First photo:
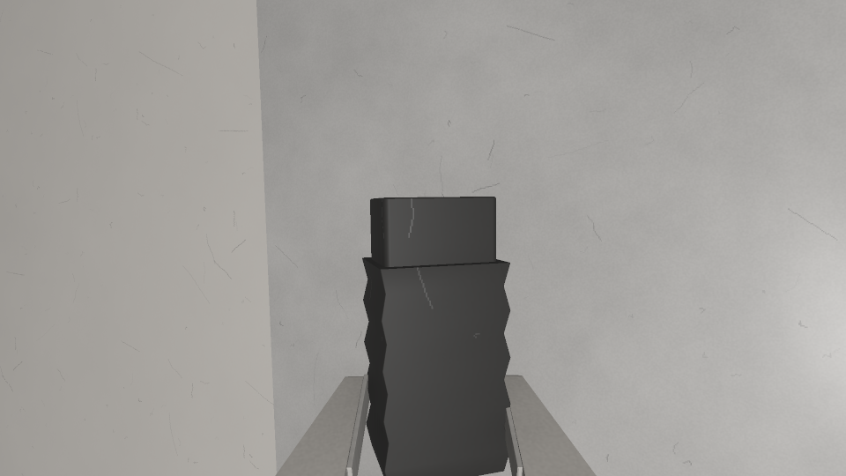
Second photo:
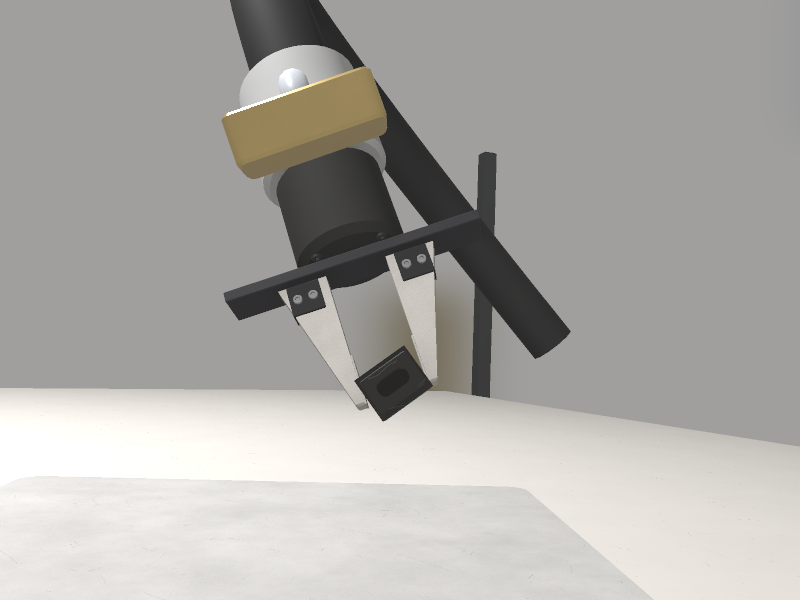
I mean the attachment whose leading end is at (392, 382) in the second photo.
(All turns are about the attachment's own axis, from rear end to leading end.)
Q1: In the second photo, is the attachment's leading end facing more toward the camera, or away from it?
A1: Toward

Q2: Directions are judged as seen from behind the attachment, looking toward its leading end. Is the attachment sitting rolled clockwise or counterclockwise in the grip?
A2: Clockwise

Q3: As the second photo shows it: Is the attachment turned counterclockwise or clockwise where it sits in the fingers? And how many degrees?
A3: 17° counterclockwise

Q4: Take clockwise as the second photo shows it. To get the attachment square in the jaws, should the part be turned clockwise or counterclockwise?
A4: Clockwise

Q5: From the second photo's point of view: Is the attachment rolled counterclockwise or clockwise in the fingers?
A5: Counterclockwise
